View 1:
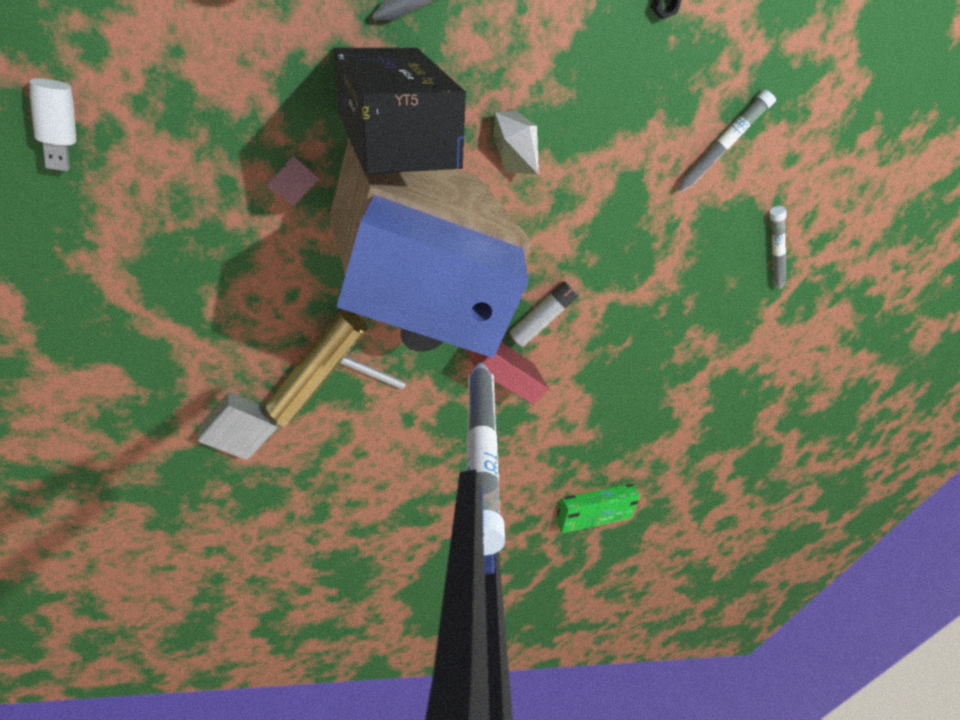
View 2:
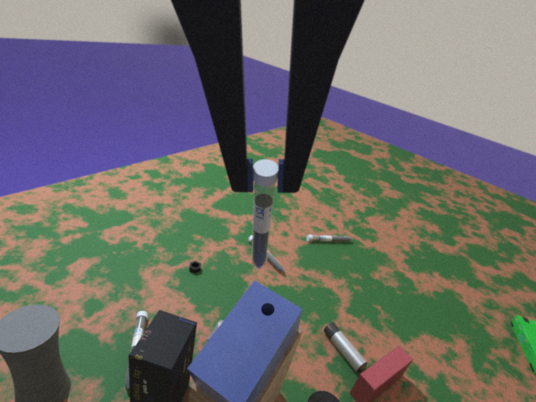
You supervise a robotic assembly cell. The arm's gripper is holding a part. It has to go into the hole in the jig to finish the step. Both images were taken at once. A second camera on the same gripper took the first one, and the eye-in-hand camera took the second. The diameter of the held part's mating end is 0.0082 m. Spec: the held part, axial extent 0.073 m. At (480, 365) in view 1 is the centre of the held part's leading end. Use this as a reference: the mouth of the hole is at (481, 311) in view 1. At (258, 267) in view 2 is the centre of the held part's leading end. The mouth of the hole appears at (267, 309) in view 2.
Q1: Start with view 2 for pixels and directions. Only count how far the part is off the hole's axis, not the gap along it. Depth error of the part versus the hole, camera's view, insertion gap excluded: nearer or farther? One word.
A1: farther
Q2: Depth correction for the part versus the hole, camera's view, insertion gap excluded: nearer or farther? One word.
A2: nearer
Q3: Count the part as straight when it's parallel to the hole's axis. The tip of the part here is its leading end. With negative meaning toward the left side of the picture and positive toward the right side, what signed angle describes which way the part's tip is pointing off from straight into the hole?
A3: -3°
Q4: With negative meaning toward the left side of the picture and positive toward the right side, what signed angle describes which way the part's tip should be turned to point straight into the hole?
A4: +3°
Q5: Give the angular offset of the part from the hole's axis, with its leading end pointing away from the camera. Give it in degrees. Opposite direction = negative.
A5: 0
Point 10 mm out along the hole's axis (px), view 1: (481, 323)
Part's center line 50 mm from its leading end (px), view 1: (482, 472)
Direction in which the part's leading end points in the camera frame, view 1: [-0.01, -0.56, 0.83]
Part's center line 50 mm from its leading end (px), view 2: (263, 206)
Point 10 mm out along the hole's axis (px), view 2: (268, 302)
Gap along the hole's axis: 50.3 mm
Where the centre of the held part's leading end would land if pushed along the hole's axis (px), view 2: (259, 308)
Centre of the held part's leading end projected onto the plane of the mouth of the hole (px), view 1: (480, 299)
